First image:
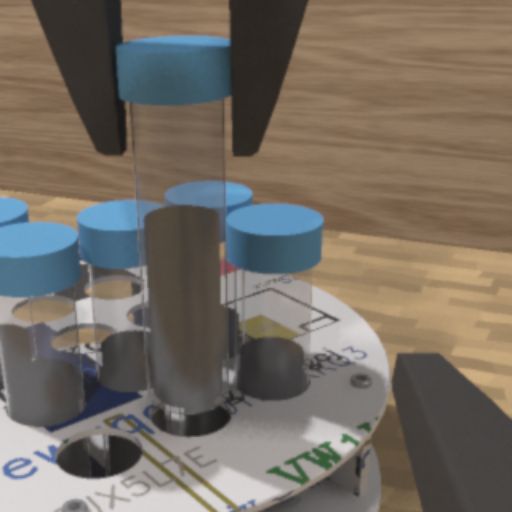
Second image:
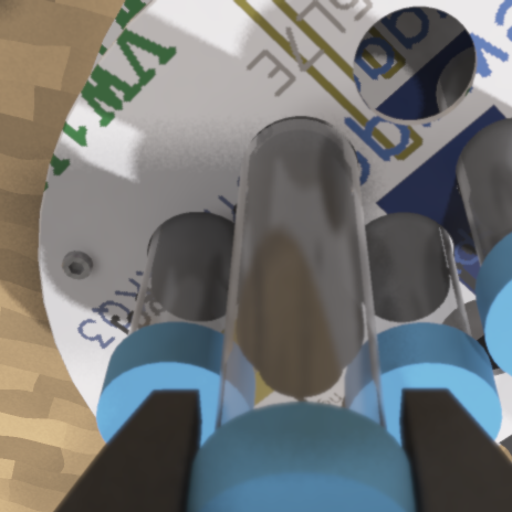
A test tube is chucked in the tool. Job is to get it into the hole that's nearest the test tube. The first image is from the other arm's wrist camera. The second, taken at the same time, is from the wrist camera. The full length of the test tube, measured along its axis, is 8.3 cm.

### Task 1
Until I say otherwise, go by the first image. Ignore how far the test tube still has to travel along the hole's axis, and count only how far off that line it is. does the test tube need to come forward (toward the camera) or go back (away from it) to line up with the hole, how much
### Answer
back, 4.1 mm
